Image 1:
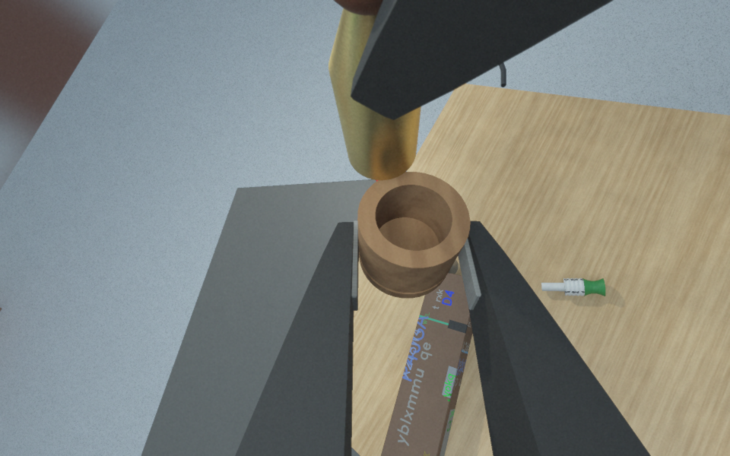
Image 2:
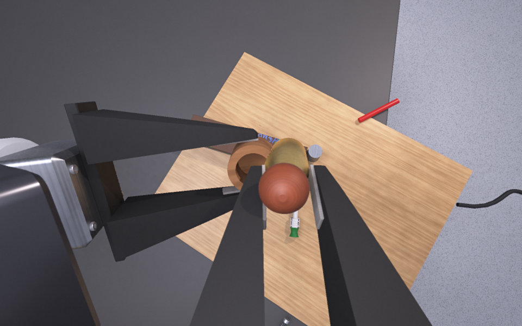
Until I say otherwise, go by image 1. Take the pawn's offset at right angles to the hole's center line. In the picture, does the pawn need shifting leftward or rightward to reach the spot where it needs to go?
It needs shifting rightward.

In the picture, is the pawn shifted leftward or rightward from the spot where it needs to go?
It's shifted leftward.

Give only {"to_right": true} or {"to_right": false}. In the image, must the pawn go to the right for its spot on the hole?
{"to_right": true}

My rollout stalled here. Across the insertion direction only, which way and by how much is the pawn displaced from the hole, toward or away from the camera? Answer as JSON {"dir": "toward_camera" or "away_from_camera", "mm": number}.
{"dir": "away_from_camera", "mm": 20}

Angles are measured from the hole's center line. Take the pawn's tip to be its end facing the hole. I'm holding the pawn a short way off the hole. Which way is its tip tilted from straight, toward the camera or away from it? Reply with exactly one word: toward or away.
away

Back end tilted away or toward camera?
toward

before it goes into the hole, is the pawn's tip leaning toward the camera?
no

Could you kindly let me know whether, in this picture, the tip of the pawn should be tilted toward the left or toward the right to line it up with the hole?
The tip should be tilted toward the left.
